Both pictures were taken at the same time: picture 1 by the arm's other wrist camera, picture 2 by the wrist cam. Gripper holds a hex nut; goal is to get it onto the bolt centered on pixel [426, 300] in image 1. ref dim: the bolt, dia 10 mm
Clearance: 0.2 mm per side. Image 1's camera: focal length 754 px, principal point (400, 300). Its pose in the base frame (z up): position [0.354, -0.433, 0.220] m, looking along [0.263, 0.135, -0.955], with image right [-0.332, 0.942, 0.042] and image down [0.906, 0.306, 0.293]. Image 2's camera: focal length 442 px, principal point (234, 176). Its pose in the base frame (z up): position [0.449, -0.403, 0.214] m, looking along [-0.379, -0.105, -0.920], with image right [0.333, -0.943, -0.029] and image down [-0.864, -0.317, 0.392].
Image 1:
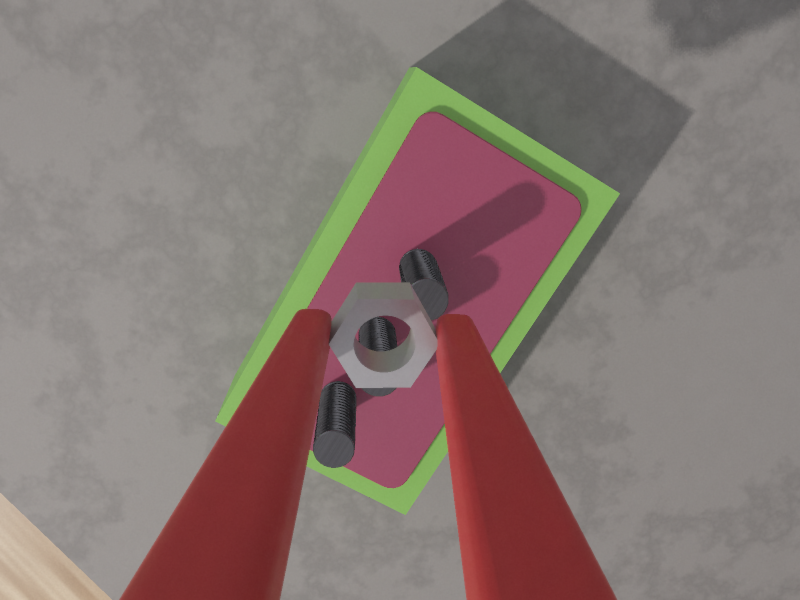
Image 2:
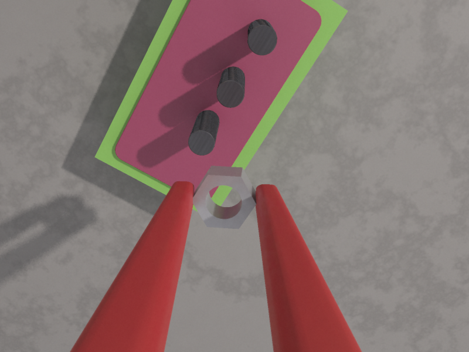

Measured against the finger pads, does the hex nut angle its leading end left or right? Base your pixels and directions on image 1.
Left
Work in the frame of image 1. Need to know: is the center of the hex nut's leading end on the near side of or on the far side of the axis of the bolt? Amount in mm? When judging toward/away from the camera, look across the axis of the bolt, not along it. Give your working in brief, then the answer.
Image 1: leading end at (381, 324), bolt at (426, 300)
Image 2: leading end at (226, 191), bolt at (201, 143)
Let g be the gap along the axis, d the offset away from image 1's camera, and s the offset to the right in image 1
s ≈ -9.4 mm
In image 1 it looks 2.2 mm out along the axis: 0.3 g + 0.95 d + 0.09 s = 2.2
In image 2 it looks 11.6 mm out along the axis: 0.34 g - 0.84 d + 0.42 s = 11.6
Solving: g = 30.1 mm, d = -6.3 mm
Answer: 6.3 mm to the near side
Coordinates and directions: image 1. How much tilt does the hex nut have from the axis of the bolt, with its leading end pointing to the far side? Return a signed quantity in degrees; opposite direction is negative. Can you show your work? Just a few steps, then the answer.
Leading end at (381, 324)
10 mm back along its center line: (385, 348)
If it were straight, that would be at (382, 344)
The difference has a component of 3.9 px to the far side
At about 5.73 px/mm, that's 3.9 / 5.73 = 0.7 mm
Its tail end leans asin(0.7 / 10) = 4° that way, so its leading end points to the near side
Answer: -4
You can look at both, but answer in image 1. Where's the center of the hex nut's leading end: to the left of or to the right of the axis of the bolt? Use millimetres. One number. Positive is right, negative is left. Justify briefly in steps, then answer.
Leading end at (381, 324), bolt at (426, 300)
Gap along the axis ≈ 30.1 mm
Pushed straight on, it lands at (379, 279)
Its miss has a component of 43.7 px left
Scale that way ≈ 4.64 px/mm
Offset = 43.7 / 4.64 = 9.4 mm
Answer: -9.4
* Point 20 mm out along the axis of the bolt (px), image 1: (434, 331)
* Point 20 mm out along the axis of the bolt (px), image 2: (195, 163)
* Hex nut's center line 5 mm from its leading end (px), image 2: (224, 197)
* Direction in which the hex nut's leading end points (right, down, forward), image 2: [0.07, -0.33, 0.94]
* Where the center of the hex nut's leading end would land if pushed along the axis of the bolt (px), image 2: (230, 156)
